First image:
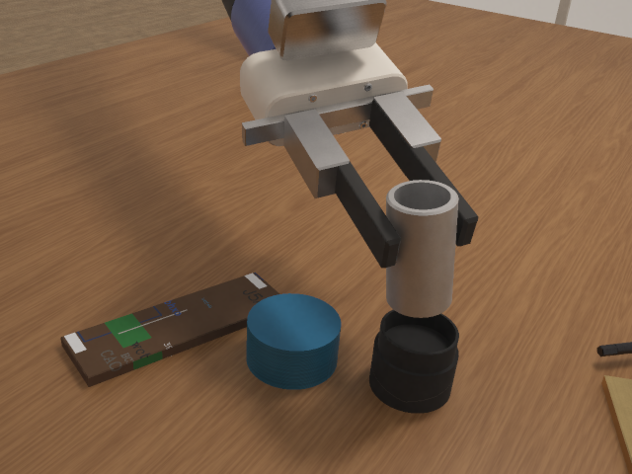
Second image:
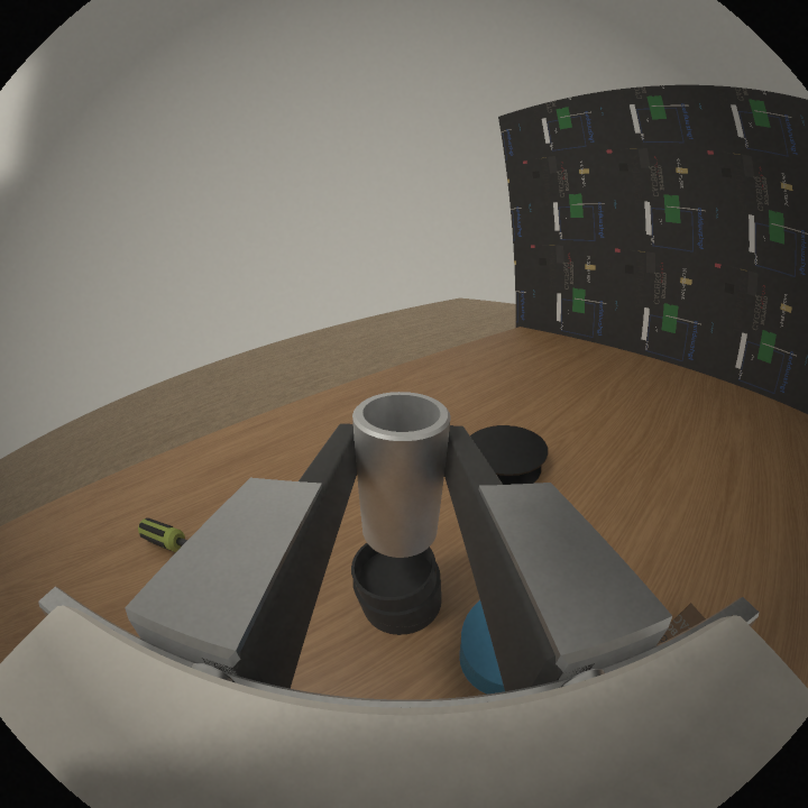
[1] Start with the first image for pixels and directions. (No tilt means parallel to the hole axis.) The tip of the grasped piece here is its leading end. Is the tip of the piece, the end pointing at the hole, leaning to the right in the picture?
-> Yes

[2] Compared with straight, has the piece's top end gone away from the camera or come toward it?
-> Toward

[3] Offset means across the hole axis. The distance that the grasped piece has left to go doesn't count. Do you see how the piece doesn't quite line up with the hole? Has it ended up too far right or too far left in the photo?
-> It's ended up too far left.

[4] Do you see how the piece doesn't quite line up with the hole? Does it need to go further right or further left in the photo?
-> It needs to go further right.

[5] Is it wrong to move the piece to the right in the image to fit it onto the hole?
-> No

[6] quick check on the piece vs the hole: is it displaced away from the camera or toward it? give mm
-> toward the camera, 6.2 mm

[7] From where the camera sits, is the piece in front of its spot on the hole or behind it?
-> in front

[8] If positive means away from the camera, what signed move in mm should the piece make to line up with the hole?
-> +6.2 mm
